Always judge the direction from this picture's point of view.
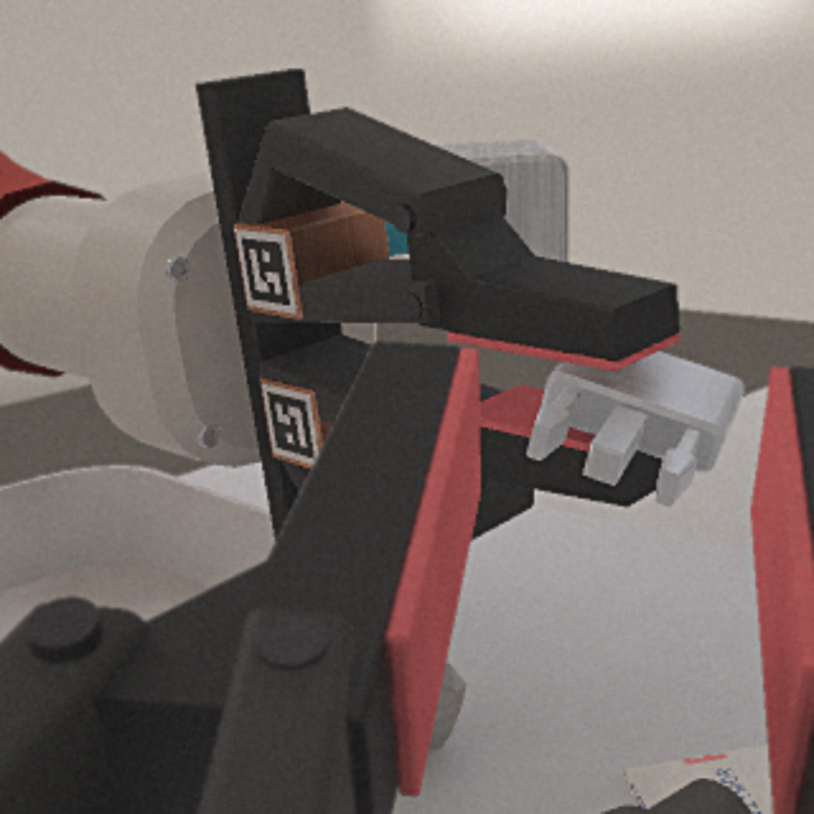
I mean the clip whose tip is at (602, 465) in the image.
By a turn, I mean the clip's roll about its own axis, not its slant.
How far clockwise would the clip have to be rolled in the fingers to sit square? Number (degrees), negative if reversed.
-19
